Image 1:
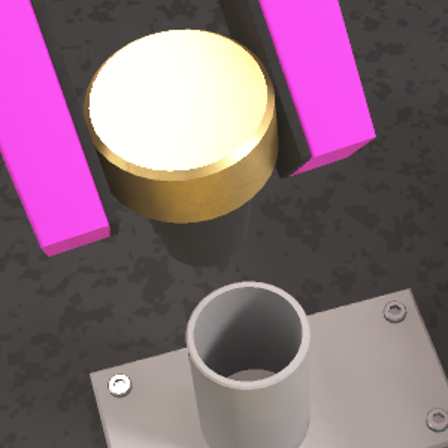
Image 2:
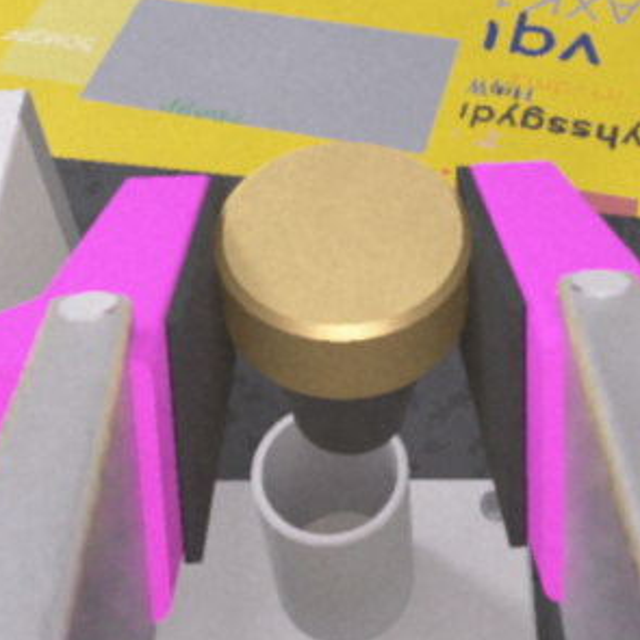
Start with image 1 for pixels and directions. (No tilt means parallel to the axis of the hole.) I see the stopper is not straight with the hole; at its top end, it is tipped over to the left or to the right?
It is tipped to the left.
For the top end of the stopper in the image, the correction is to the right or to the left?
right
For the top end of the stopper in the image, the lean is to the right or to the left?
left
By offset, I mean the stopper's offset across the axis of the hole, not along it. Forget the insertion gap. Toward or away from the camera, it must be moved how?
Toward the camera
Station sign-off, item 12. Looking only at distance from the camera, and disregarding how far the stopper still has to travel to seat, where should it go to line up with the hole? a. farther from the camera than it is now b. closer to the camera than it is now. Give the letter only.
b
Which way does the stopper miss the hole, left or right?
left
